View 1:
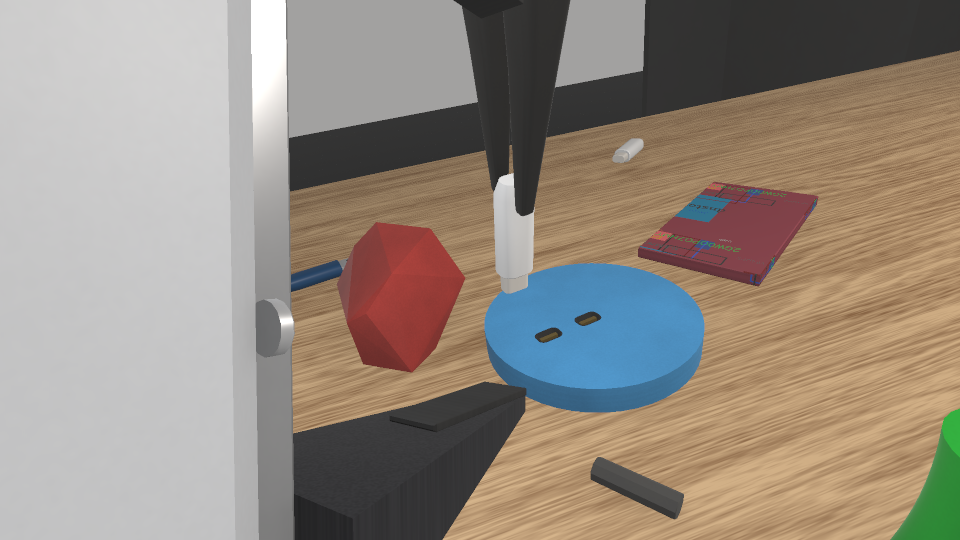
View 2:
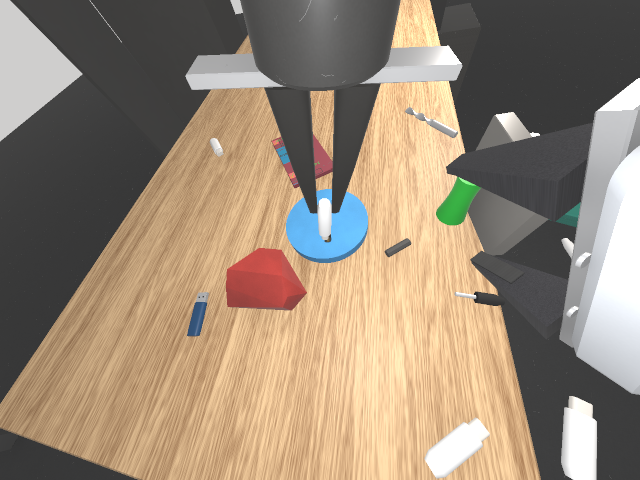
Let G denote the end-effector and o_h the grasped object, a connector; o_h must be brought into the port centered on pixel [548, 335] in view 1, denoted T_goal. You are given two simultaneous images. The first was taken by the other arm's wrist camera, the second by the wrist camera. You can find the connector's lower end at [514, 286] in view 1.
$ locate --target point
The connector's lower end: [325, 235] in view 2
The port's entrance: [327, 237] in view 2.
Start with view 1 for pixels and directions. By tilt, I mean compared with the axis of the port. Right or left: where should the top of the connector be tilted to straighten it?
left
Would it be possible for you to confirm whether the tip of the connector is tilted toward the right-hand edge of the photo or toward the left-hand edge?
It is tilted toward the left-hand edge.
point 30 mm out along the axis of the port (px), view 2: [323, 224]
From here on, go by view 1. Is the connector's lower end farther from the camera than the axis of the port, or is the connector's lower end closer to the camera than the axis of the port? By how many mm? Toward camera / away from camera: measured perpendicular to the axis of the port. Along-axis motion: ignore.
closer, 9 mm
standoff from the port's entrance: 34 mm
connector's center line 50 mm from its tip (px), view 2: [324, 204]
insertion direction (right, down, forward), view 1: [0.12, 0.87, 0.49]
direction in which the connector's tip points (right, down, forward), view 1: [0.04, 0.80, 0.60]
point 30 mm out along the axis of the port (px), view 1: [544, 280]
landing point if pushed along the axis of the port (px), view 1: [520, 349]
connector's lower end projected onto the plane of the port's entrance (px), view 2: [329, 249]
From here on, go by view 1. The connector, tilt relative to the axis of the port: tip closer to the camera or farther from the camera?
farther
